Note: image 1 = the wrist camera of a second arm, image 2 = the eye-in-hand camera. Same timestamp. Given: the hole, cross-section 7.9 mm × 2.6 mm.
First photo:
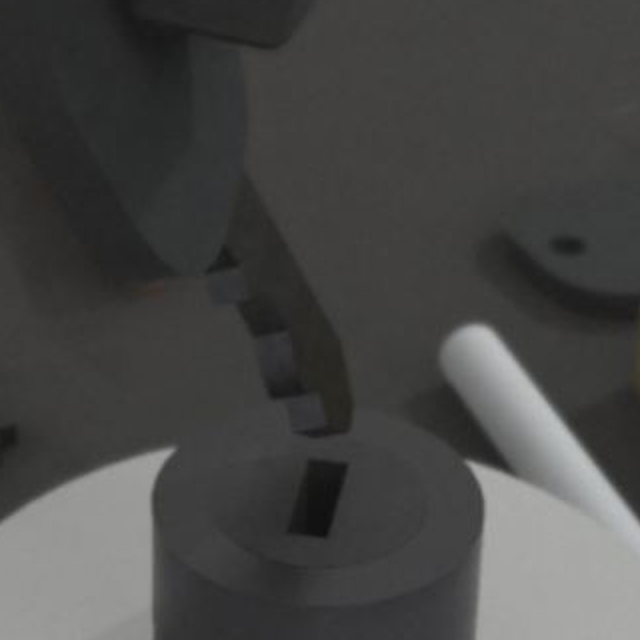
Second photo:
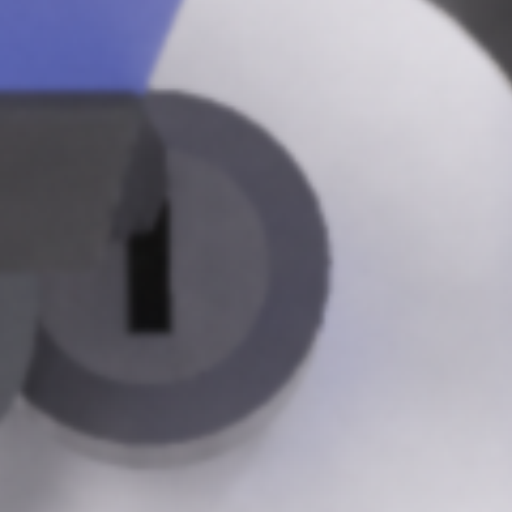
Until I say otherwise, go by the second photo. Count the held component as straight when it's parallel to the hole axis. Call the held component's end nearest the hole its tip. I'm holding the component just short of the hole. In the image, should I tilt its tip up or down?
Down

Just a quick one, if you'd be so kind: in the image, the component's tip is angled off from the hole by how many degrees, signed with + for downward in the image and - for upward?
-13°

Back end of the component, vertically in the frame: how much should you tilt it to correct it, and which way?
13°, up

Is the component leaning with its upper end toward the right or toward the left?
Its upper end is leaning toward the left.

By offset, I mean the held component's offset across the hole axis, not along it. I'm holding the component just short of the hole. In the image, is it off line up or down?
up
